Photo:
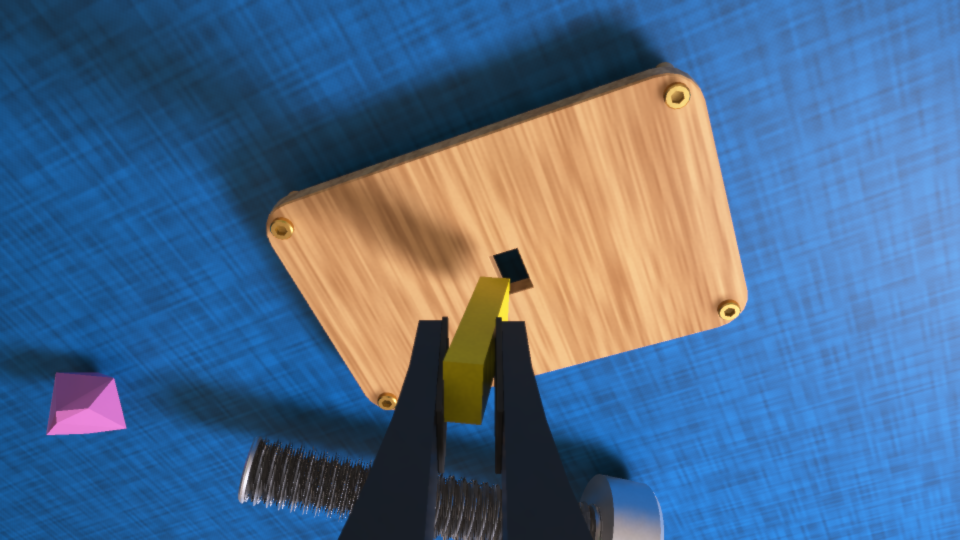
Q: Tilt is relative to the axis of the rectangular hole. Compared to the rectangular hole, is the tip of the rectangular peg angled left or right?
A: Right.
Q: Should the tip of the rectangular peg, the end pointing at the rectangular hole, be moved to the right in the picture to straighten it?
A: No
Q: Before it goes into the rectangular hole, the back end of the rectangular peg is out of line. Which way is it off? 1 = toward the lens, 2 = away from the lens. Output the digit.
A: 1
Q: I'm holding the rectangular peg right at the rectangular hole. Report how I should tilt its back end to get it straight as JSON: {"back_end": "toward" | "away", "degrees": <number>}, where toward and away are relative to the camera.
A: {"back_end": "away", "degrees": 15.8}
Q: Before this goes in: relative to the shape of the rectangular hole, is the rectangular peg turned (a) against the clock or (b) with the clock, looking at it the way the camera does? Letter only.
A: b
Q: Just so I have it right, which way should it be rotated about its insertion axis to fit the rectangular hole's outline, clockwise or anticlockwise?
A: Anticlockwise
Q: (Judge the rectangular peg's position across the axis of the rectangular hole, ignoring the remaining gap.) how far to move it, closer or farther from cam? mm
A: closer, 1.9 mm
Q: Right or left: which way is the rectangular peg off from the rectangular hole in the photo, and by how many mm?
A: Left, 4.1 mm
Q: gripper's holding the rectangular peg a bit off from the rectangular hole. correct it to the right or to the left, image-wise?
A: to the right
